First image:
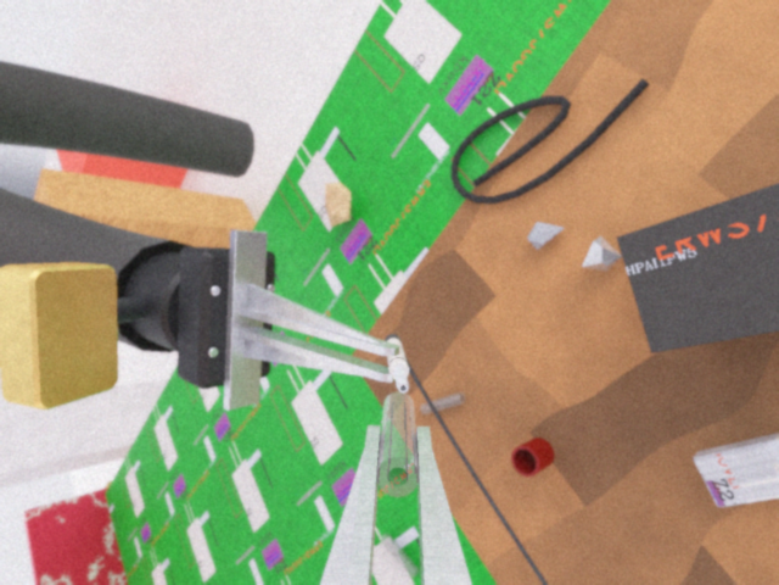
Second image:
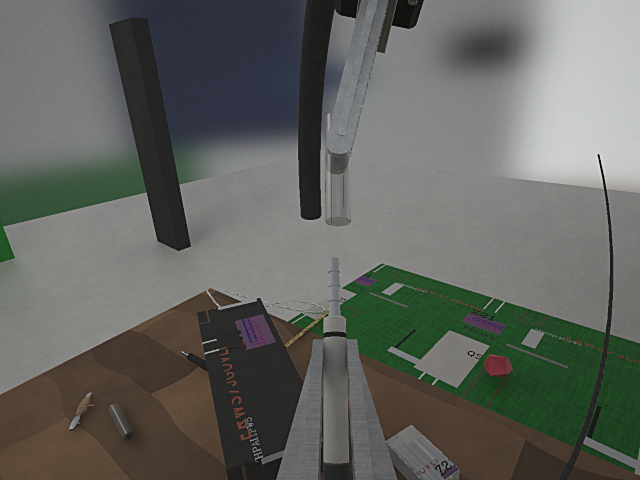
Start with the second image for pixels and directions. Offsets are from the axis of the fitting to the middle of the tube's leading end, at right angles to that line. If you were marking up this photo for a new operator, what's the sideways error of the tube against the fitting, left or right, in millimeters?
Right, 1.6 mm
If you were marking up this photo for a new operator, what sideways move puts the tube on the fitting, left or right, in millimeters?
Left, 1.6 mm
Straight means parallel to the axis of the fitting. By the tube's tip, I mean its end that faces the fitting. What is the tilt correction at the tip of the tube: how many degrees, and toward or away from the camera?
3.9° toward the camera
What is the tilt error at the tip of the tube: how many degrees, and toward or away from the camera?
3.9° away from the camera
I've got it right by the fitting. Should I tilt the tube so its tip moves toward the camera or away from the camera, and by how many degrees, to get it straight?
Tip toward the camera, 3.9°
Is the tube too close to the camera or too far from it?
Too close
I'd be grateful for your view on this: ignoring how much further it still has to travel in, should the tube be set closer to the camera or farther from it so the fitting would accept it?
farther
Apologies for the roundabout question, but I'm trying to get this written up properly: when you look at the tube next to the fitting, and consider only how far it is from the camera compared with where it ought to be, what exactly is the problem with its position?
It's too close to the camera
